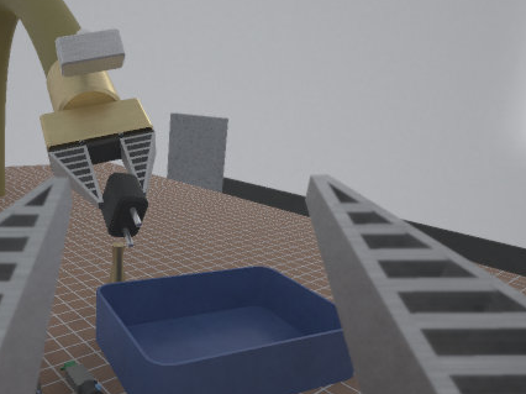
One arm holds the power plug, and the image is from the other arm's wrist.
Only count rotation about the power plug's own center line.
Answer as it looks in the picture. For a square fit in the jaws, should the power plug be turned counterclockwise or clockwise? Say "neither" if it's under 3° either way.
Counterclockwise
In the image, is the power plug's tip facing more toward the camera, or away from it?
Toward
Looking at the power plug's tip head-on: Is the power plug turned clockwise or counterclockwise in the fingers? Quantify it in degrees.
22° clockwise
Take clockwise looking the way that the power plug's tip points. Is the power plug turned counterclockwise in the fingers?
Yes
